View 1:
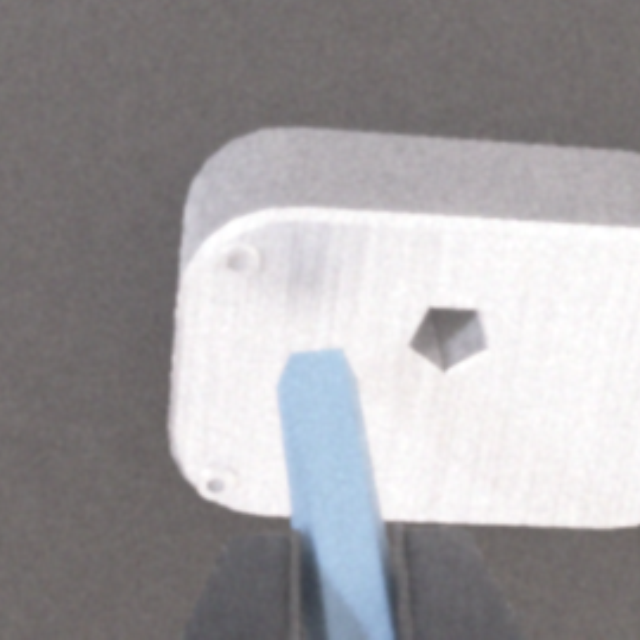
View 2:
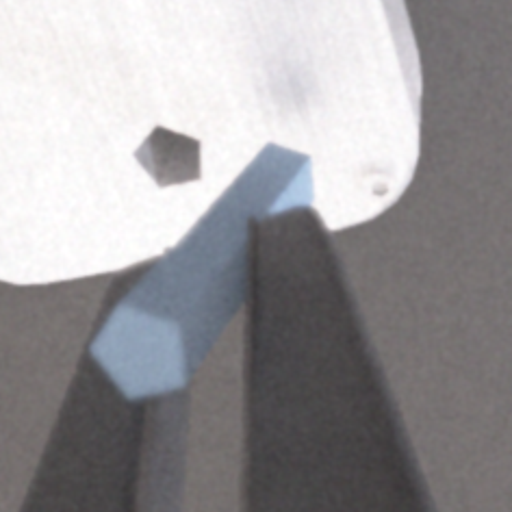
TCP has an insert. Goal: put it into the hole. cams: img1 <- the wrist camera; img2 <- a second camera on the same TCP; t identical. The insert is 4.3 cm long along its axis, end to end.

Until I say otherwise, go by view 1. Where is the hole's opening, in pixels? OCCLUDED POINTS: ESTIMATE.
(450, 338)
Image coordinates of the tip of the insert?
(316, 373)
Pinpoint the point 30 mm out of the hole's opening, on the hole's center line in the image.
(495, 538)
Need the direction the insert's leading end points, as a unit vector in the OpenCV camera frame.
[-0.15, -0.61, 0.78]
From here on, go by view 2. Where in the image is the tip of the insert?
(282, 176)
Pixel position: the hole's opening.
(169, 158)
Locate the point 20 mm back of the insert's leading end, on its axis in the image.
(227, 245)
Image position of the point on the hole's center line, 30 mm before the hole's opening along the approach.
(112, 312)
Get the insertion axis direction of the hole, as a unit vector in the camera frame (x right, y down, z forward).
[0.17, -0.46, 0.87]
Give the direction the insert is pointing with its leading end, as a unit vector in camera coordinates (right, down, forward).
[0.32, -0.27, 0.91]
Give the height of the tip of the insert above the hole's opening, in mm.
8.4
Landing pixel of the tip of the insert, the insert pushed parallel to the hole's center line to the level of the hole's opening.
(290, 139)
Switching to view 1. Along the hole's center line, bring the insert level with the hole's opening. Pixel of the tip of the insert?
(312, 325)
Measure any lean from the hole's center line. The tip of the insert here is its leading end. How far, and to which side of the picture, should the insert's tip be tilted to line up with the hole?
2° to the right
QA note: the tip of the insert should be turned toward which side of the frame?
Right
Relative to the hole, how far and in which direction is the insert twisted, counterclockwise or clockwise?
It's twisted 8° counterclockwise.
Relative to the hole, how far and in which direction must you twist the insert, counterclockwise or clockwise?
Twist it 8° clockwise.
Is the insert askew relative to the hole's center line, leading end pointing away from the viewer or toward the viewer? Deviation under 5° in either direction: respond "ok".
toward
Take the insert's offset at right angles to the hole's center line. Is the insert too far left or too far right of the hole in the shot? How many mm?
Left, 13.9 mm
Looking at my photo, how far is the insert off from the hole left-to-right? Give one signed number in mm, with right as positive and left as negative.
-13.9 mm
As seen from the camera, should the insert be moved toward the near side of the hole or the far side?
far
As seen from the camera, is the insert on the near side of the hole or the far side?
near
